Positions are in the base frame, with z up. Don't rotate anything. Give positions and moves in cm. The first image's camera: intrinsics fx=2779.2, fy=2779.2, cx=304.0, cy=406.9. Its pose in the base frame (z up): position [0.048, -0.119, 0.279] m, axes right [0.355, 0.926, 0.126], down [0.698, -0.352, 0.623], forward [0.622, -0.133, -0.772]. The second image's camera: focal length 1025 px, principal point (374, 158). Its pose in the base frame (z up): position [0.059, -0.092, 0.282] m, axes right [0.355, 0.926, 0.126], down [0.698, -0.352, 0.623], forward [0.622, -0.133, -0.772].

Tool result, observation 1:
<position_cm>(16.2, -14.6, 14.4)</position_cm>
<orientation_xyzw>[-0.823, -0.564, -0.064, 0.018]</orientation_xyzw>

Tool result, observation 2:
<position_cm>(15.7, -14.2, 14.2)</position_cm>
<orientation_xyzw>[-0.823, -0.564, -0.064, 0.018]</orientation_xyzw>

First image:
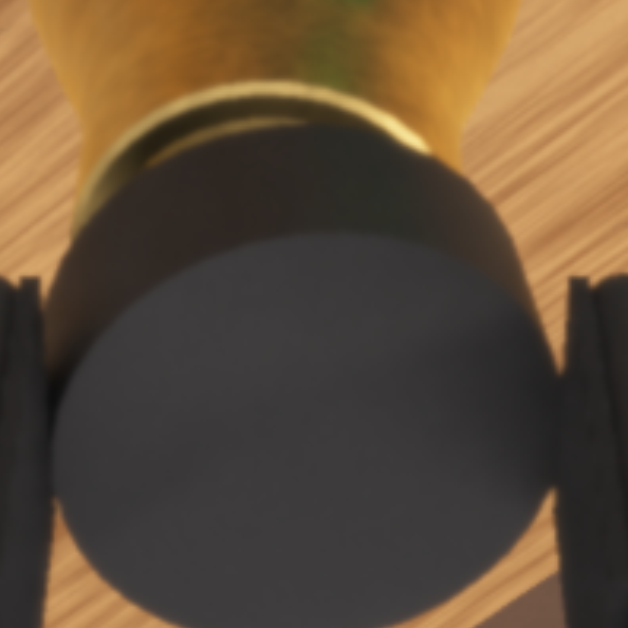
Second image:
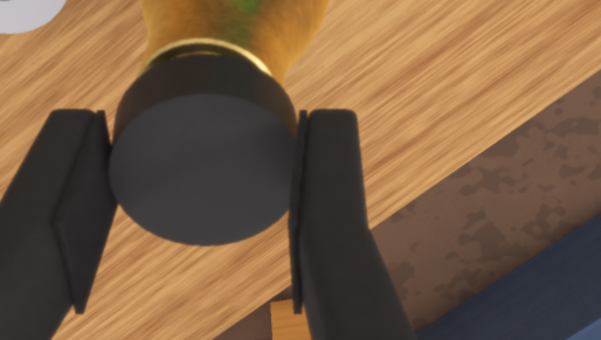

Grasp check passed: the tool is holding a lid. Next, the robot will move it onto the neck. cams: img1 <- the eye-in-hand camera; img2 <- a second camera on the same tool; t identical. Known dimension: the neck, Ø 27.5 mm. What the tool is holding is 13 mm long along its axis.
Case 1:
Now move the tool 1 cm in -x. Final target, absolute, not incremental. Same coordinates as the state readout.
(14.7, -14.2, 14.2)
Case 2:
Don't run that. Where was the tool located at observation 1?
(16.2, -14.6, 14.4)
